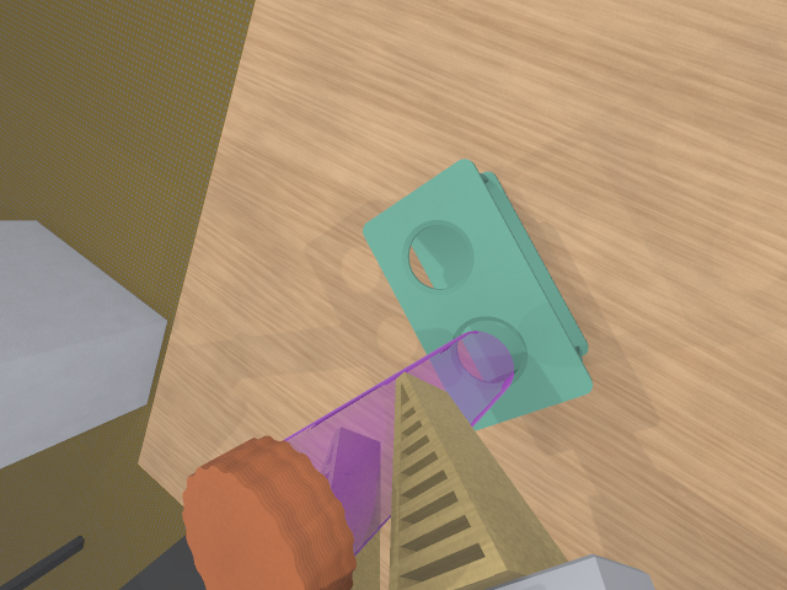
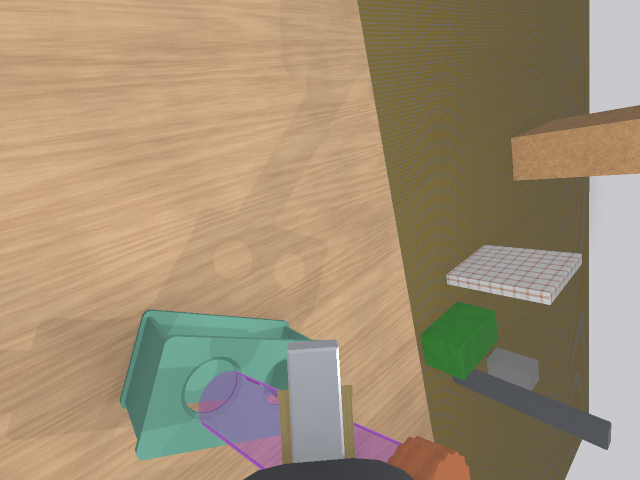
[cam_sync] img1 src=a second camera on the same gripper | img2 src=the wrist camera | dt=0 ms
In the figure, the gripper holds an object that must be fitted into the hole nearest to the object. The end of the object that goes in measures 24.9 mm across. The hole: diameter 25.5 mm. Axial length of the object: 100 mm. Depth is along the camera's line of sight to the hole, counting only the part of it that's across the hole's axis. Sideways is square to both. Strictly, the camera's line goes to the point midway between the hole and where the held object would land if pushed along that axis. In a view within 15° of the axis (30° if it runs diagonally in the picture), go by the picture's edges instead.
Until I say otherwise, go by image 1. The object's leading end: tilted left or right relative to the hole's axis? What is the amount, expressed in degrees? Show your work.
Leading end at (480, 363)
50 mm back along its center line: (407, 423)
If it were straight, that would be at (438, 430)
The difference has a component of 33.5 px left
At about 3.82 px/mm, that's 33.5 / 3.82 = 8.8 mm
Its tail end leans asin(8.8 / 50) = 10° that way, so its leading end points right
Final answer: Right, 10°
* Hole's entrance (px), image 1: (487, 353)
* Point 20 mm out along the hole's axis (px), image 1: (476, 371)
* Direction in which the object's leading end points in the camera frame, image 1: [0.56, -0.17, 0.81]
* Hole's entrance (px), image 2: (213, 387)
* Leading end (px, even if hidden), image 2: (224, 399)
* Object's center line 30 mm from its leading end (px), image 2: (264, 422)
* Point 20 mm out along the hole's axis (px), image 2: (231, 408)
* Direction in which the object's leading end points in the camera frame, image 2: [-0.71, 0.05, 0.70]
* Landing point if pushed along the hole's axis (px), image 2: (213, 387)
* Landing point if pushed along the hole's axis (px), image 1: (487, 353)

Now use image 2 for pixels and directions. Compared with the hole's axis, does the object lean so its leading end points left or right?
Left

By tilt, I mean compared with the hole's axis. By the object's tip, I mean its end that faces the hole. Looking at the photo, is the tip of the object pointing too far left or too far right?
It's pointing too far left.
